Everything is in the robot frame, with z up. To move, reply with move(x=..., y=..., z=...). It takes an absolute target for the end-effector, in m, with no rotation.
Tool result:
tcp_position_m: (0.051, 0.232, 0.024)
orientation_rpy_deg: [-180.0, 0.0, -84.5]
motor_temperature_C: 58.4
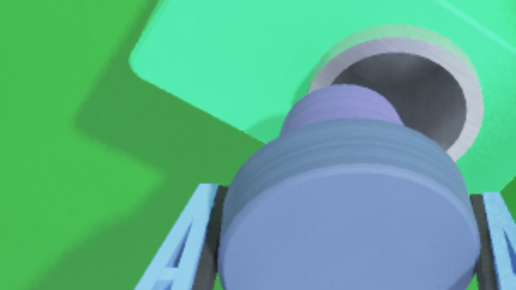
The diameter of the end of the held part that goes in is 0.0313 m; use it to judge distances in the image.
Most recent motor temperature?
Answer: 58.4 C

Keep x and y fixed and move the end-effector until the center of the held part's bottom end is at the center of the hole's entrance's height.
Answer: move(x=0.051, y=0.232, z=0.014)
